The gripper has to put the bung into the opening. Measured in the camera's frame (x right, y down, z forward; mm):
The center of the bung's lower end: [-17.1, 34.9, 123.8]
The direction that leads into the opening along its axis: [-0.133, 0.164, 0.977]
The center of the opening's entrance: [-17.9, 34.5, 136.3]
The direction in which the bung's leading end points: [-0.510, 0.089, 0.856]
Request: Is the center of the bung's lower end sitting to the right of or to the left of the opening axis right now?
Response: Left

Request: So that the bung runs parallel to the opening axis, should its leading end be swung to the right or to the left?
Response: Right

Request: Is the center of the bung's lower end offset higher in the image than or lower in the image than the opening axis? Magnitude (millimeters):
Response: 2 mm lower

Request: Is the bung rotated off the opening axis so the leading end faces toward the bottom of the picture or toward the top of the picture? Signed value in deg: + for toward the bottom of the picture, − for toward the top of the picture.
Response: -3.1
